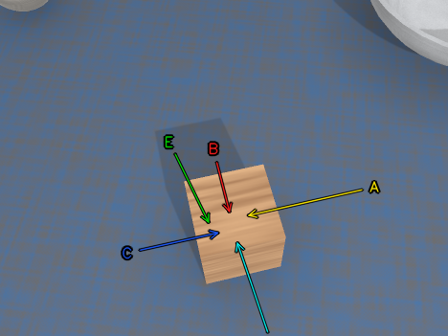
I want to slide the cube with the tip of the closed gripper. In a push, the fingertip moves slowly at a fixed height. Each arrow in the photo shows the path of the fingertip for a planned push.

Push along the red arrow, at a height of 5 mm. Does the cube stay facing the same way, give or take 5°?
Yes.
